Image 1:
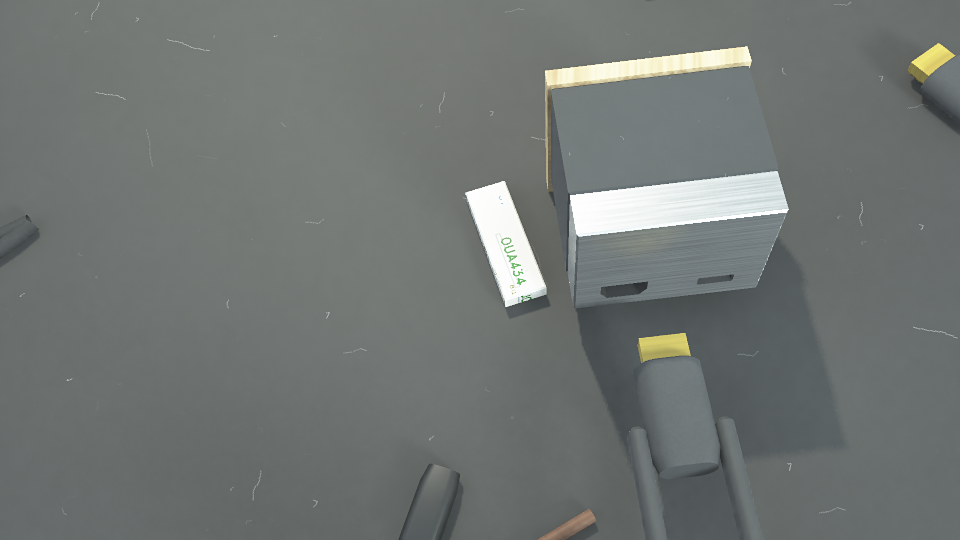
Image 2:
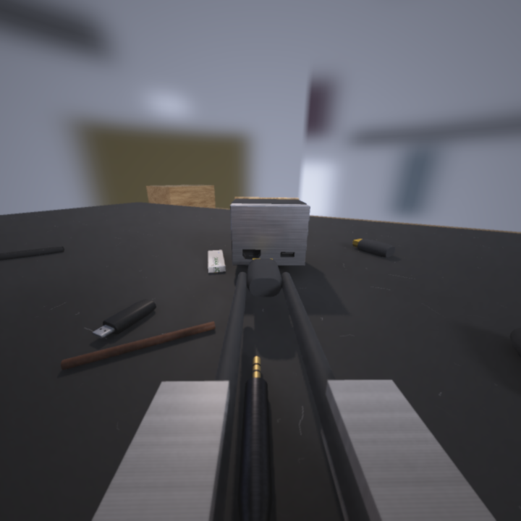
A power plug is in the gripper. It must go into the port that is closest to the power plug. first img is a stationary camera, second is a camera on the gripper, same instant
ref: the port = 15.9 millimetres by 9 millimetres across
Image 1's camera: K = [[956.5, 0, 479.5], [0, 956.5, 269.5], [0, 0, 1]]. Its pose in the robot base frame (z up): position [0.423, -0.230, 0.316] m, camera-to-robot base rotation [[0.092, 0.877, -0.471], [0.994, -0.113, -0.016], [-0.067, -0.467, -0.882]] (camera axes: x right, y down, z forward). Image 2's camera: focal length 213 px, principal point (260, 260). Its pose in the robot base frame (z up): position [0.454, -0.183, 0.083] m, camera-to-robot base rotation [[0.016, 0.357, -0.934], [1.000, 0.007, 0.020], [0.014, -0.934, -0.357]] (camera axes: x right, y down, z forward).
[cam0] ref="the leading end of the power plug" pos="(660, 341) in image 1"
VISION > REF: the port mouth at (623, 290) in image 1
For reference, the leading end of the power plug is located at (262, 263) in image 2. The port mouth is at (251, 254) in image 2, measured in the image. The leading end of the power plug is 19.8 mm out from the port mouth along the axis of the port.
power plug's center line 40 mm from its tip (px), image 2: (264, 284)
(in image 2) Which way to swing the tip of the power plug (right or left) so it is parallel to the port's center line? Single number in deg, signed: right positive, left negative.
0
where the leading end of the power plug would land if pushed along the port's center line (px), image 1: (649, 287)
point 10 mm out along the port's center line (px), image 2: (251, 258)
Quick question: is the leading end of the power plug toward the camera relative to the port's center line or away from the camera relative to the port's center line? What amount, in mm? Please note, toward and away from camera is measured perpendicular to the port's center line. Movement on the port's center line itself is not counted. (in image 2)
away, 0.8 mm
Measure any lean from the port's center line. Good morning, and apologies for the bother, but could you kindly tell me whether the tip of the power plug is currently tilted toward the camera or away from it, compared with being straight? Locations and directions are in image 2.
Away
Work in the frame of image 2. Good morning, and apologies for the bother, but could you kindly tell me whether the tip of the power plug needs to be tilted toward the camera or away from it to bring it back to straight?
Toward
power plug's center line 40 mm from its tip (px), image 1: (685, 455)
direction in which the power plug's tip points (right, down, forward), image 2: [-0.02, -0.30, 0.95]
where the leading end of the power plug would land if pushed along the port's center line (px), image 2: (261, 255)
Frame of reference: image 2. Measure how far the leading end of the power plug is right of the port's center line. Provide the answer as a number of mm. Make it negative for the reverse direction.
8.9
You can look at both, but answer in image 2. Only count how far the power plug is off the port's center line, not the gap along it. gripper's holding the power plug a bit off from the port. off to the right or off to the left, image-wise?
to the right
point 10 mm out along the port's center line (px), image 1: (628, 316)
